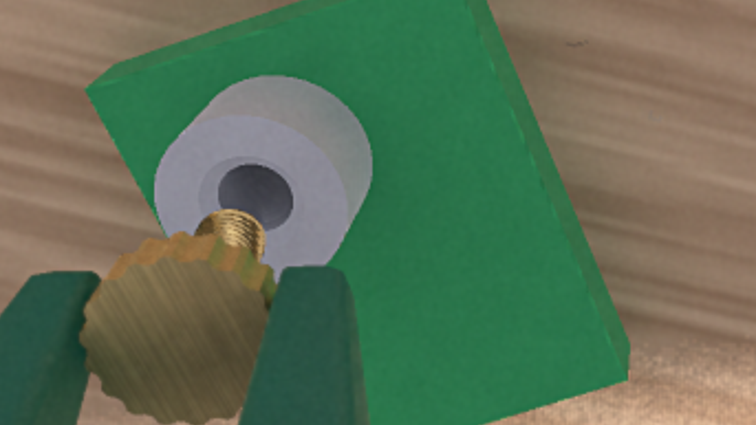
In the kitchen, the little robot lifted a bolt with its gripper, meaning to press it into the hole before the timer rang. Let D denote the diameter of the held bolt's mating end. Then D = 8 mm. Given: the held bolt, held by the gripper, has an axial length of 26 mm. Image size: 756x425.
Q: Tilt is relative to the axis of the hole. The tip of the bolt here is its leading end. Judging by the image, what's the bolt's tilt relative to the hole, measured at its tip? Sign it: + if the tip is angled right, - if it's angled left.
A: -6°

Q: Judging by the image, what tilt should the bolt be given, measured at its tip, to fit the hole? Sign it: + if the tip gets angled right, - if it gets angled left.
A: 6°

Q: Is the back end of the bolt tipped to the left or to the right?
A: right
